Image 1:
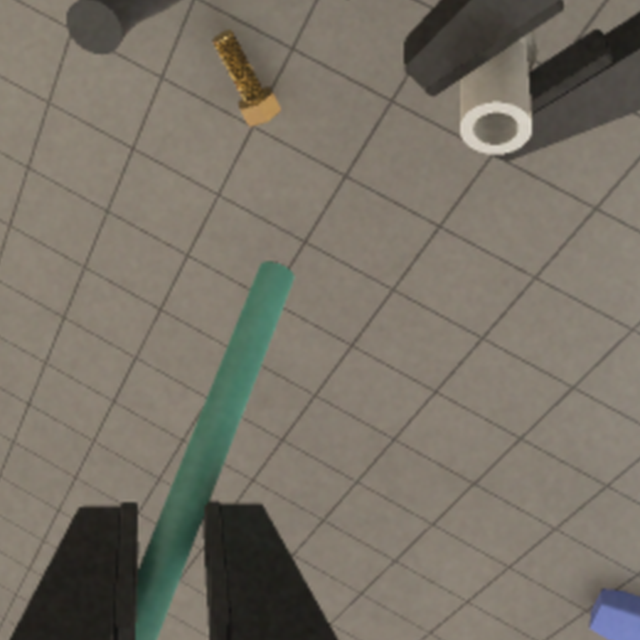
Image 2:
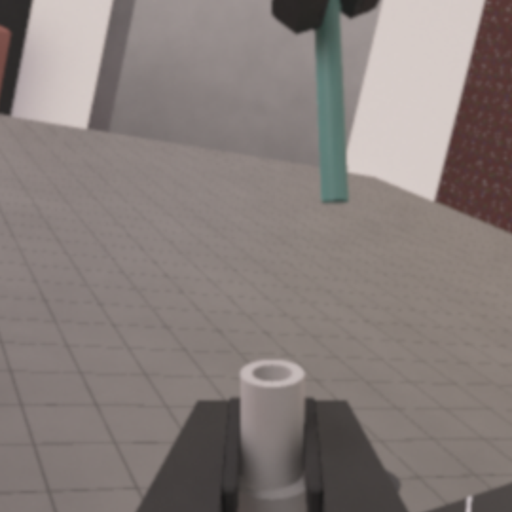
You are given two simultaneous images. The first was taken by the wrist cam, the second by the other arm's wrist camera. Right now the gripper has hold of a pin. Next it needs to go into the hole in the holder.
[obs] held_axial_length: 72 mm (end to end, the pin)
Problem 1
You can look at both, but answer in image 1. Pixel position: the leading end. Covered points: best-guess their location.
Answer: (277, 269)
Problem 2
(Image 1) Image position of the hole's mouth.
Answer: (495, 128)
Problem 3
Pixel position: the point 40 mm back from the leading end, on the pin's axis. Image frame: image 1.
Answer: (166, 556)
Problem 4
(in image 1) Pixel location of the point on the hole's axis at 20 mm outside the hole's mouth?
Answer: (499, 235)
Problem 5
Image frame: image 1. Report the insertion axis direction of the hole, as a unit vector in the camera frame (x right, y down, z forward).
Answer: [0.19, -0.68, 0.71]
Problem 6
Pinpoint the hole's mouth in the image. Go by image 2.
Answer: (272, 372)
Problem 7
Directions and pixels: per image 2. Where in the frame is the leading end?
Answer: (335, 202)
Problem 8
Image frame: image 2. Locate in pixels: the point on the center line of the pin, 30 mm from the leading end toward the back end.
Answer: (328, 43)
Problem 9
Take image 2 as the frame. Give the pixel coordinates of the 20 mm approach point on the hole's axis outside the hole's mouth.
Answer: (272, 243)
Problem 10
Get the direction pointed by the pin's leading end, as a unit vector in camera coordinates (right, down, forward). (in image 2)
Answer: [0.03, 0.98, -0.18]
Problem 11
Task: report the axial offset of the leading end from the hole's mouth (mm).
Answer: 20.0 mm
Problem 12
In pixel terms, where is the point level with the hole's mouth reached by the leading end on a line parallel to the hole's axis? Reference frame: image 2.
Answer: (333, 309)
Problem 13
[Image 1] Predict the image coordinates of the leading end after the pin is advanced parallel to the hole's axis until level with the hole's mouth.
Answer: (293, 168)
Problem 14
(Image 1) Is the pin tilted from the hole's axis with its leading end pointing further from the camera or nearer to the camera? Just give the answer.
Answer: nearer
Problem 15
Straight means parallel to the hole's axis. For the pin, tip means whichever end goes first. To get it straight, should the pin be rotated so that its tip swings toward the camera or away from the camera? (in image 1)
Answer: Away from the camera
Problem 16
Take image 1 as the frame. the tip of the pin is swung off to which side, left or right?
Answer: right
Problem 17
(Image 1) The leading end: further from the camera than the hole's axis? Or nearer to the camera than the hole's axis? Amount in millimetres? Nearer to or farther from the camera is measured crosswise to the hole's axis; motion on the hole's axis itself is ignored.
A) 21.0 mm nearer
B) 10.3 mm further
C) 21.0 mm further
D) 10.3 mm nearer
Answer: B
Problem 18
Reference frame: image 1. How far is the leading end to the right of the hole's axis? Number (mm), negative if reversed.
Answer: -28.1
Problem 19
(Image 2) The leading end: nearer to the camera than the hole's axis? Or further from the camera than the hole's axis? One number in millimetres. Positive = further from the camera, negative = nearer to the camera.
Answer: 28.2
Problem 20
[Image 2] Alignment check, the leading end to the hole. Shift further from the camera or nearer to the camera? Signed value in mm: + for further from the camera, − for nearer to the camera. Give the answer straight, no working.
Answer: -28.2
